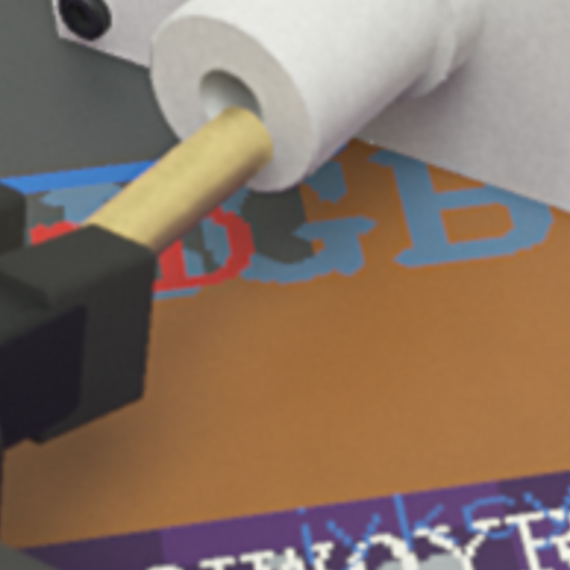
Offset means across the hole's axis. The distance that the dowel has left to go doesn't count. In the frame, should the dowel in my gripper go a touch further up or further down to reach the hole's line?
up
